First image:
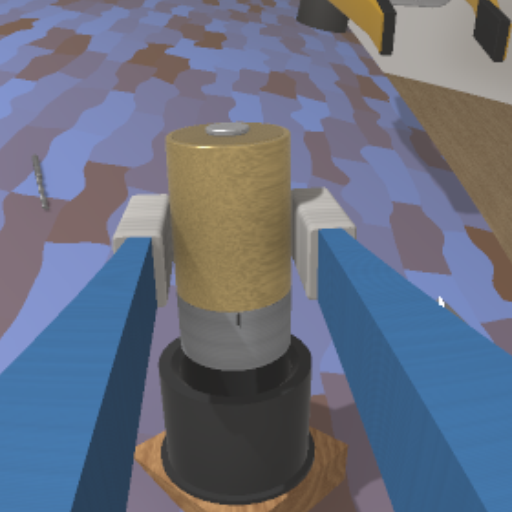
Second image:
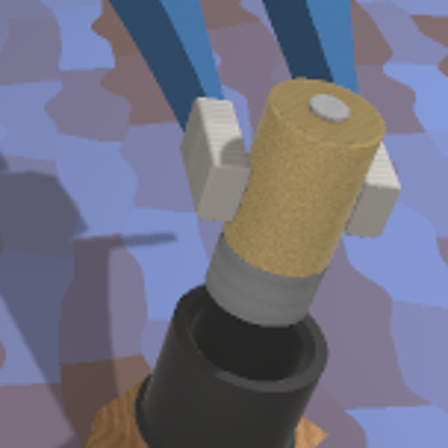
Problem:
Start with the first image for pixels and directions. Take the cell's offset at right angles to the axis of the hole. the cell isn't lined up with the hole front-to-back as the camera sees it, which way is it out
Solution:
forward, toward the camera
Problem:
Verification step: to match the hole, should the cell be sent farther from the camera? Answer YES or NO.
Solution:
YES
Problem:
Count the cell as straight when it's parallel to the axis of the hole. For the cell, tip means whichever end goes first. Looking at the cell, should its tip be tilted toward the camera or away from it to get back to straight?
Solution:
toward
